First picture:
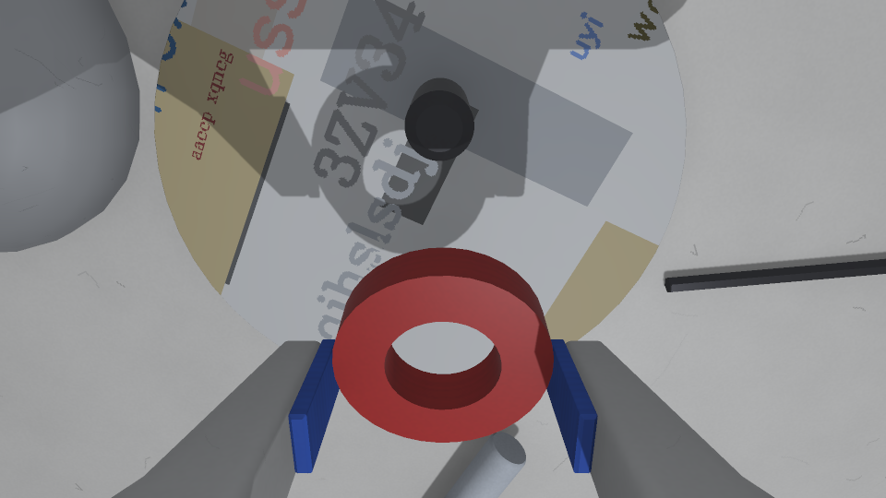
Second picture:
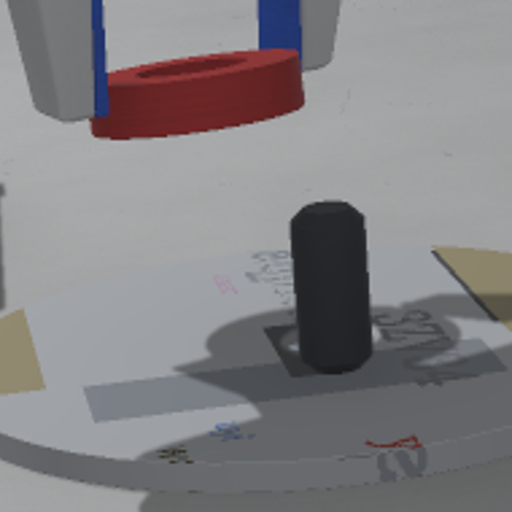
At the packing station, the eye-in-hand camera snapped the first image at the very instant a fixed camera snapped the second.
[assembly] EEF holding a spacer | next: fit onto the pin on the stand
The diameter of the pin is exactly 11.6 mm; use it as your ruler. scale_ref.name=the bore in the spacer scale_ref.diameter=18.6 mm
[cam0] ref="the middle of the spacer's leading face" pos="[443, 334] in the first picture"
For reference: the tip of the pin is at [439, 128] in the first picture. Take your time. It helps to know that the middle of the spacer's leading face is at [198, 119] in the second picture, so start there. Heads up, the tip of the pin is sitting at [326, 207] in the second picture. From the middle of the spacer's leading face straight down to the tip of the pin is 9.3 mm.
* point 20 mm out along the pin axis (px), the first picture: [438, 158]
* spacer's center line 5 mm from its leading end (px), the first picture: [443, 353]
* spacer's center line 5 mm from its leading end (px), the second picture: [194, 88]
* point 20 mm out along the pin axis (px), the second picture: [317, 76]
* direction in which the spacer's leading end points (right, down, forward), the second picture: [0.14, 0.95, 0.29]
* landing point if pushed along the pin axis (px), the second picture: [203, 175]
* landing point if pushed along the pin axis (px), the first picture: [443, 306]

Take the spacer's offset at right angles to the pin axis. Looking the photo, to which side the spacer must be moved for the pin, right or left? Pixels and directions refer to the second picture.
Right

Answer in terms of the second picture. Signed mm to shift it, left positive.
-18.9 mm

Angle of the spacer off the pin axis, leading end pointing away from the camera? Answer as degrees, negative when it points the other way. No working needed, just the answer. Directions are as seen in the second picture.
-5

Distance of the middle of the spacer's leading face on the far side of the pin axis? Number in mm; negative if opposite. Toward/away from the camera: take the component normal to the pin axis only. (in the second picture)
27.5

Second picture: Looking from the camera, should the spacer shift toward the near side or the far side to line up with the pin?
Near side

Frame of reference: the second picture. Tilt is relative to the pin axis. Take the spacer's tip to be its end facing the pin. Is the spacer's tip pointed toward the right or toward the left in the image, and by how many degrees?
Toward the right, 3°

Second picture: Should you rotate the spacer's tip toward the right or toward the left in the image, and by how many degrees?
Toward the left, 3°
